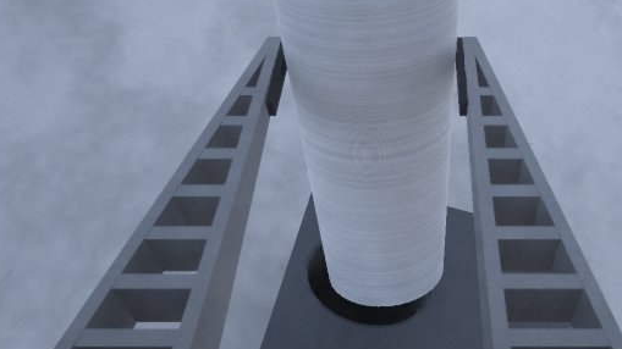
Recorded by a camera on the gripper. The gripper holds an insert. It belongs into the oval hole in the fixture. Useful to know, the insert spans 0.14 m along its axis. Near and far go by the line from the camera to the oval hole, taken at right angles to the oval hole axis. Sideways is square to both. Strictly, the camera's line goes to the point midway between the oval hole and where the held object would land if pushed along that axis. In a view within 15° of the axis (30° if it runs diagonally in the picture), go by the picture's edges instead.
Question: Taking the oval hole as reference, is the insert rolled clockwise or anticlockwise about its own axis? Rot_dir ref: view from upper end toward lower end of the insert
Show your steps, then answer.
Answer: Across its lower end, its midline runs from (334, 275) to (438, 267)
Matched to the oval hole, that would run from (336, 262) to (438, 280)
So it's rolled about 15° anticlockwise
=> Anticlockwise
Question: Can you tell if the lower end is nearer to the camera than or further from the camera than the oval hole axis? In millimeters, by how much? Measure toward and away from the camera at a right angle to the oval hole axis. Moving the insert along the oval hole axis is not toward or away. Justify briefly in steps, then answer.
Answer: Lower end at (386, 271), oval hole at (368, 277)
Gap along the axis ≈ 5.0 mm
Pushed straight in, it lands at (384, 275)
Its miss has a component of 8.9 px further from the camera
Scale that way ≈ 3.14 px/mm
Offset = 8.9 / 3.14 = 2.8 mm
=> 2.8 mm further
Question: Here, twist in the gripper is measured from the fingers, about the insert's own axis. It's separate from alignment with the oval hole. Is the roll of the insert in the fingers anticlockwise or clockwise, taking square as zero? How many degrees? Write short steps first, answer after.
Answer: Across its lower end, its midline runs from (334, 275) to (438, 267)
Square in the fingers, that would run from (334, 271) to (438, 271)
So it's rolled about 5° anticlockwise
=> 5 degrees anticlockwise
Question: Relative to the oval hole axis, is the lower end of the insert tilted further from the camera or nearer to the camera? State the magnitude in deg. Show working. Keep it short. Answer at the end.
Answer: Lower end at (386, 271)
50 mm back along its center line: (380, 178)
If it were straight, that would be at (415, 215)
The difference has a component of 20.2 px further from the camera
At about 3.63 px/mm, that's 20.2 / 3.63 = 5.6 mm
Its upper end leans asin(5.6 / 50) = 6° that way, so its lower end points nearer to the camera
=> 6 degrees nearer
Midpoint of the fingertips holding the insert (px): (372, 43)
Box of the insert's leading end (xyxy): [333, 241, 439, 304]
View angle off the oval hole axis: 16 degrees
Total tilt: 16 degrees
